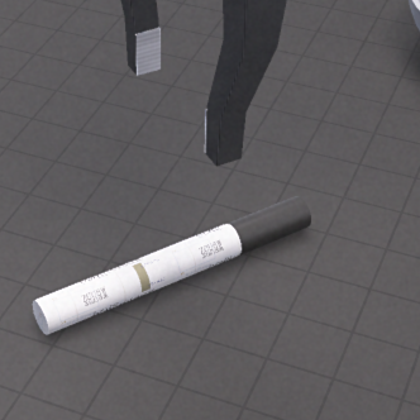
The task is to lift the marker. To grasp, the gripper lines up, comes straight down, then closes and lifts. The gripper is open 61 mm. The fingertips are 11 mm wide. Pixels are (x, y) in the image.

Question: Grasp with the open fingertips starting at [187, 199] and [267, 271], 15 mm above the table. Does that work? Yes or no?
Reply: No
